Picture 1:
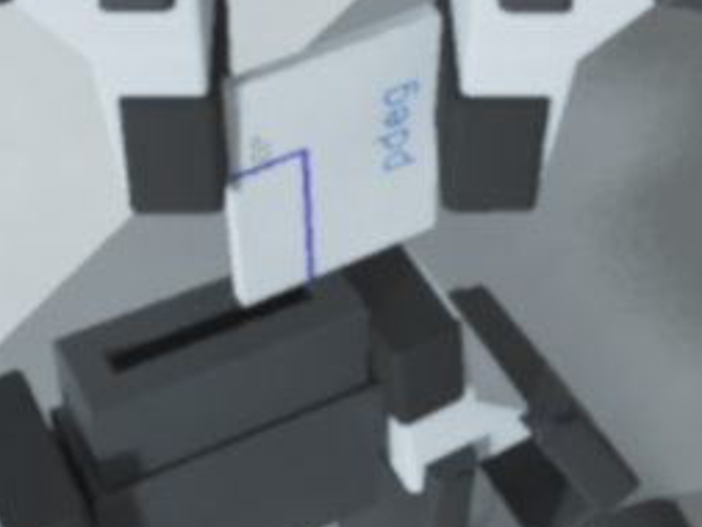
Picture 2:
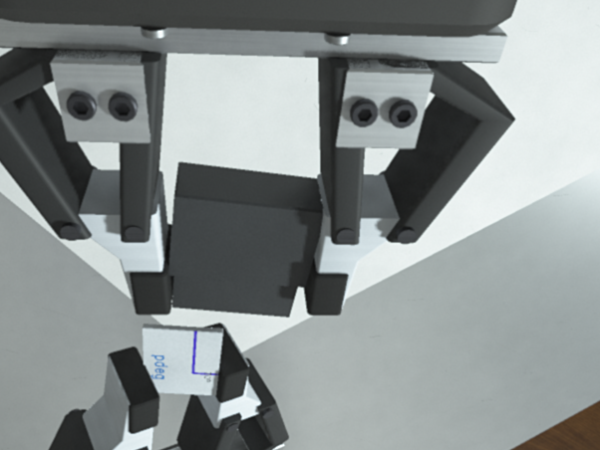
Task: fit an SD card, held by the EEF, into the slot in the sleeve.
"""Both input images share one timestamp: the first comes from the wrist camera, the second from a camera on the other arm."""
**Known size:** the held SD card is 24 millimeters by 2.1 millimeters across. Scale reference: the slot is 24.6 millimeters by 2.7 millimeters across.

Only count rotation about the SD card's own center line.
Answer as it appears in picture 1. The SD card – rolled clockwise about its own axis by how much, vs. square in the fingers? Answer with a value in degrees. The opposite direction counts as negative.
-26.9
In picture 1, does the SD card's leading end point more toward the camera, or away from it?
away
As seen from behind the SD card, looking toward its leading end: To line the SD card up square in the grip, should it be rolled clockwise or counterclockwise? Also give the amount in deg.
26.9° clockwise
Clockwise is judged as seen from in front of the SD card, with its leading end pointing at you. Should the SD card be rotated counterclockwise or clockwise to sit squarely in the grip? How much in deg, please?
26.9° counterclockwise
